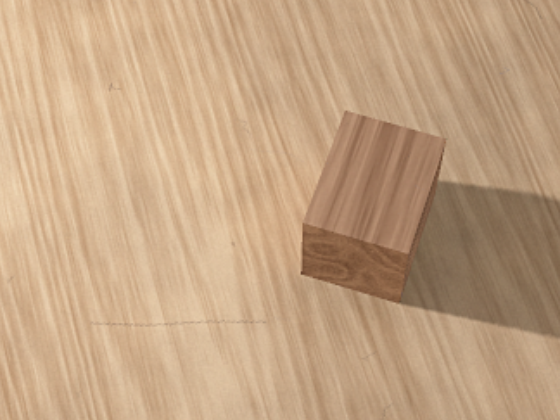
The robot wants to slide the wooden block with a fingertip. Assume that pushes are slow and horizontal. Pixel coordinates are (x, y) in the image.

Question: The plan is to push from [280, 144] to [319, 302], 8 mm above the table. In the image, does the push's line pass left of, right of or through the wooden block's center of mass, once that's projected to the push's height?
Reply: Left of it

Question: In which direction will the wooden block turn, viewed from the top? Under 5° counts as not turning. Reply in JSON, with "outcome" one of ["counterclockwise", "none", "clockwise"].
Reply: {"outcome": "counterclockwise"}
